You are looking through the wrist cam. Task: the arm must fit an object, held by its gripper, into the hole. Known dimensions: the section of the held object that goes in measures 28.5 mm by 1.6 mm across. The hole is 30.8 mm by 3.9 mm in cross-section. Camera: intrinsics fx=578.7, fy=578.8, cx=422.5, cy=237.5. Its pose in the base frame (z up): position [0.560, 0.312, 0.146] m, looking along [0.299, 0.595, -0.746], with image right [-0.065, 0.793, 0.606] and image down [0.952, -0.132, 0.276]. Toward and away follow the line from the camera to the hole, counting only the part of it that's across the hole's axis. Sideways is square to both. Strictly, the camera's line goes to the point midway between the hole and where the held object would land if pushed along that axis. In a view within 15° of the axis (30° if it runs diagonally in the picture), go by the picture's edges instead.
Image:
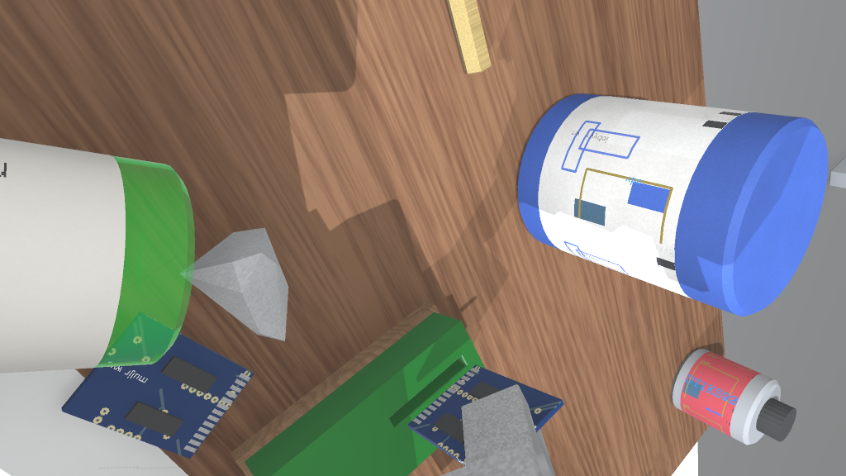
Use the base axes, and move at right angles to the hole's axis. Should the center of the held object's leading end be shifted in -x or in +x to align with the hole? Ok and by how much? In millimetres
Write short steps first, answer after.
Move down in the image ≈ 0.8 mm, along [0.78, -0.61, 0.12]
Move away from the camera ≈ -0.3 mm, along [0.57, 0.78, 0.24]
x: 0.8 × 0.78 + -0.3 × 0.57 = 0.5 mm
Answer: +x, 0.5 mm
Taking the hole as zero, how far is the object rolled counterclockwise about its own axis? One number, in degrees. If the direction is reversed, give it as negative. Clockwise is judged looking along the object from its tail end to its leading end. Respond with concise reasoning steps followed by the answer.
Across its leading end, its midline runs from [408, 426] to [476, 366]
Matched to the hole, that would run from [408, 426] to [476, 366]
So it's rolled about 0°
Answer: 0
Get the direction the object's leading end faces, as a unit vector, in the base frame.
[0.24, 0.11, -0.96]
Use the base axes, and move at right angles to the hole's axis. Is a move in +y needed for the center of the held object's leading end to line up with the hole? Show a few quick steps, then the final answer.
Move down in the image ≈ 0.8 mm, along [0.78, -0.61, 0.12]
Move away from the camera ≈ -0.3 mm, along [0.57, 0.78, 0.24]
y: 0.8 × -0.61 + -0.3 × 0.78 = -0.7 mm
Answer: No
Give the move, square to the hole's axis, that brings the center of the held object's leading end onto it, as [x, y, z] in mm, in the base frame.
[0.4, -0.7, 0.0]
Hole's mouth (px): [429, 390]
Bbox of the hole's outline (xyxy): [389, 356, 466, 427]
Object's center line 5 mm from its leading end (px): [452, 400]
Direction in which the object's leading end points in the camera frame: [-0.51, -0.05, 0.86]
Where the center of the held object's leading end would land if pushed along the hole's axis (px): [431, 389]
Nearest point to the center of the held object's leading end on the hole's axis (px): [441, 397]
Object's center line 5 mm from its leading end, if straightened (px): [452, 400]
